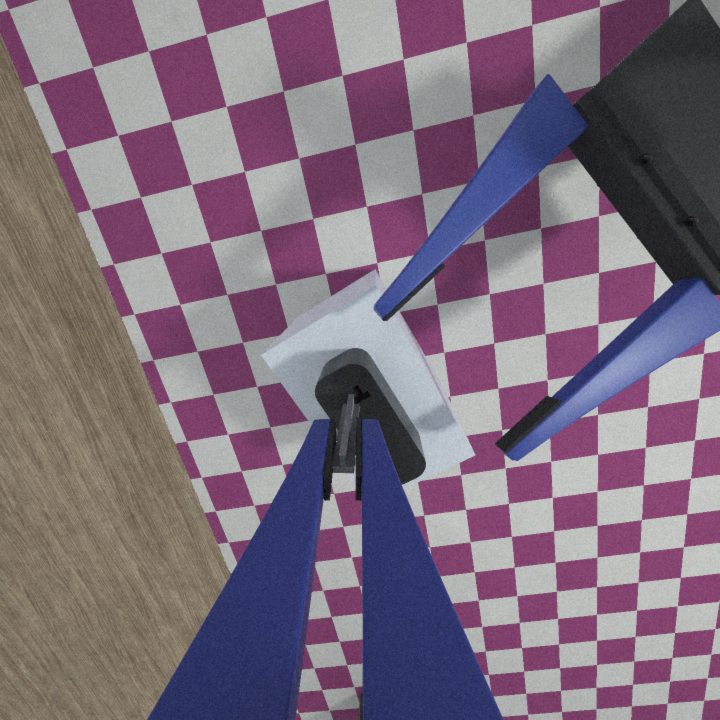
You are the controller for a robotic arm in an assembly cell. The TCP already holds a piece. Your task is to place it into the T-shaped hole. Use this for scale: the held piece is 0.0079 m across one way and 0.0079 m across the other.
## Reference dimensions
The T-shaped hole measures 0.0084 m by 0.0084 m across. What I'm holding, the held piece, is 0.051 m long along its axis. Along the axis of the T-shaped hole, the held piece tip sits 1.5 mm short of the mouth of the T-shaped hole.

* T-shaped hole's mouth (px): [359, 393]
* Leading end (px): [351, 401]
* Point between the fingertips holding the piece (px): [346, 428]
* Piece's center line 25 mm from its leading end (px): [347, 426]
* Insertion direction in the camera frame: [0.04, -0.32, 0.95]
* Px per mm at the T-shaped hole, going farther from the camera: 1.9
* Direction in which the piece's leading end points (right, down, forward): [0.04, -0.32, 0.95]
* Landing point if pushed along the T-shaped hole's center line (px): [351, 399]
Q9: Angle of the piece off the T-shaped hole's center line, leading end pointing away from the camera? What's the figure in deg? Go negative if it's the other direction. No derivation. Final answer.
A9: 0.0
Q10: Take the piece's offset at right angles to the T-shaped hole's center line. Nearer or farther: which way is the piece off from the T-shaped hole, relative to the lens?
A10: Farther
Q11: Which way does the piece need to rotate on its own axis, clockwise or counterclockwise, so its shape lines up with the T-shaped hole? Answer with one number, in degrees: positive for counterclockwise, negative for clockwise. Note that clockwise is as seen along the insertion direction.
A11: 31.4
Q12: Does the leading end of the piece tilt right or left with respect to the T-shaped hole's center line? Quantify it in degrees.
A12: 0.0 degrees
